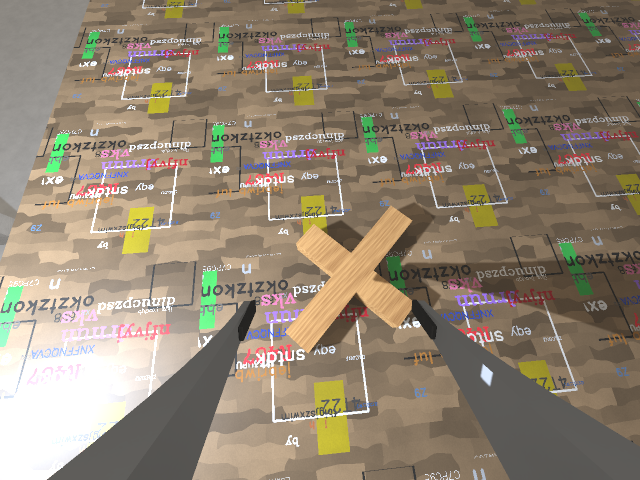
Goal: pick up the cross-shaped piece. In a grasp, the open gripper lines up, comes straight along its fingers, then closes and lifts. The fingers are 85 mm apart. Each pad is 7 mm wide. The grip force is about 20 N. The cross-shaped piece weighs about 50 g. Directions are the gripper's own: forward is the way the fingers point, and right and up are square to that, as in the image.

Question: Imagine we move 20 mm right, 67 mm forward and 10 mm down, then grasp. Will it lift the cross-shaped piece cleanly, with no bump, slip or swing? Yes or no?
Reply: Yes

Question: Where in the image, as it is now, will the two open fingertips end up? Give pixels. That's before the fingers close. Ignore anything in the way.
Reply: [300, 274] and [405, 274]

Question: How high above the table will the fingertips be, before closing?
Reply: 12 mm

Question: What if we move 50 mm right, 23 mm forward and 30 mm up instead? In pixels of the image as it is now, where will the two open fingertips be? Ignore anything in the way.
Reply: [344, 240] and [484, 240]

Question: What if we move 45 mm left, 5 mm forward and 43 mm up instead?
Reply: [165, 225] and [329, 225]

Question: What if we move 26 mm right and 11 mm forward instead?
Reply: [305, 296] and [449, 295]
